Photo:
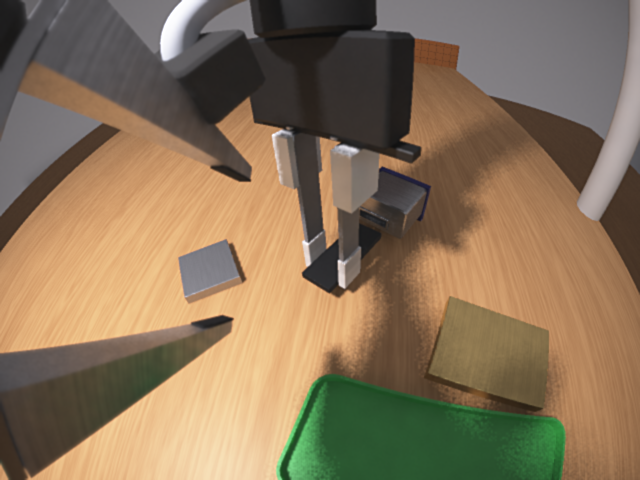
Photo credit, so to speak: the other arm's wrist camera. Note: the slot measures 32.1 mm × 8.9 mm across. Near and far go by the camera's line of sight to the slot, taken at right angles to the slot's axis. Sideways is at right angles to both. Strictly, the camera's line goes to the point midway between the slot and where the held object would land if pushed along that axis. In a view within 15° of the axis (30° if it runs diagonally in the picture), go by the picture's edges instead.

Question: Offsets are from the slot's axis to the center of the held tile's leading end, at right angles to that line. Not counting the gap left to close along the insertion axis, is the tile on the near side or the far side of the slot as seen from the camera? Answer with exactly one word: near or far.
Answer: near

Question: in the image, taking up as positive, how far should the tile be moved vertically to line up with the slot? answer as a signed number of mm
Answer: +5.3 mm
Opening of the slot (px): (372, 218)
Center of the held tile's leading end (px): (368, 229)
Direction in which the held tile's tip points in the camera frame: [0.63, -0.58, 0.52]
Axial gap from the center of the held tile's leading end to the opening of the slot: 17.0 mm
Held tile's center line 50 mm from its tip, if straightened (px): (338, 260)
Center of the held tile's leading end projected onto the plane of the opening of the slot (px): (377, 220)
